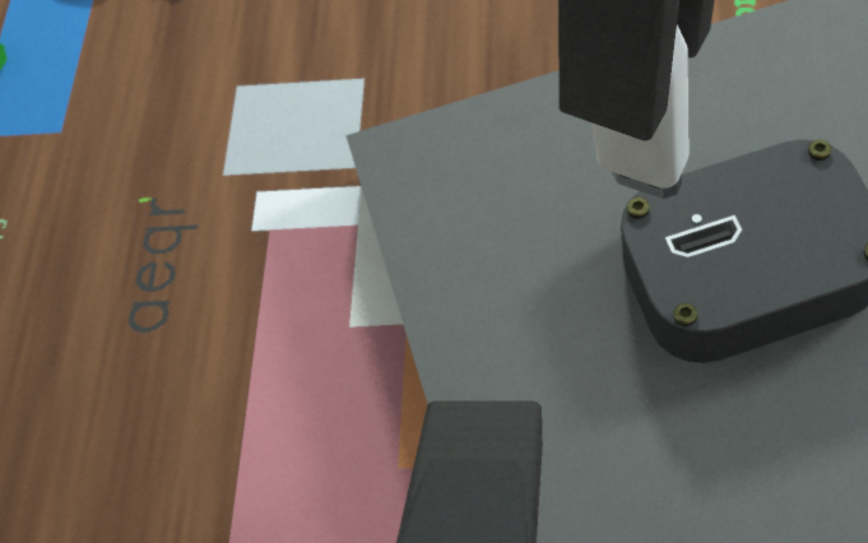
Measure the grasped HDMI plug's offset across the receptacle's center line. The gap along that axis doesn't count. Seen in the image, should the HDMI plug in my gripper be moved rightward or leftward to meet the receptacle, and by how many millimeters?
Rightward, 12 mm
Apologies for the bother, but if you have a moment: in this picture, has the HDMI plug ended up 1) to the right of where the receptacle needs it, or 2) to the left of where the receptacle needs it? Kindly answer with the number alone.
2
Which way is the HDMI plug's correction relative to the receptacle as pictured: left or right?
Right
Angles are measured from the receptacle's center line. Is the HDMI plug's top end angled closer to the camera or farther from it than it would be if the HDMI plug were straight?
It's angled closer to the camera.
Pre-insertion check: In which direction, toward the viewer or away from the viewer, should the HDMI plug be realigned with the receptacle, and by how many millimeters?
Away from the viewer, 1 mm
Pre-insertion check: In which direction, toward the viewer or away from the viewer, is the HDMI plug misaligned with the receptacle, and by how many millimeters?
Toward the viewer, 1 mm
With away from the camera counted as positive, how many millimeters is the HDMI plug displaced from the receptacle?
-1 mm
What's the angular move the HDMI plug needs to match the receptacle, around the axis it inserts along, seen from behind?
43 degrees counterclockwise
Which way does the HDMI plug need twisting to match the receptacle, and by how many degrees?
Counterclockwise, 43°
